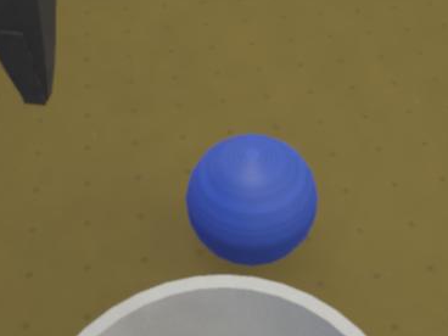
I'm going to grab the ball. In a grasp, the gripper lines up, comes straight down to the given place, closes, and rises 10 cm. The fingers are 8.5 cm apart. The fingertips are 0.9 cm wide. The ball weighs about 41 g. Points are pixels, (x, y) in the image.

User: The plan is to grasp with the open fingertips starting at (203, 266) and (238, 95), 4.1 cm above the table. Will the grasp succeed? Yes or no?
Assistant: No
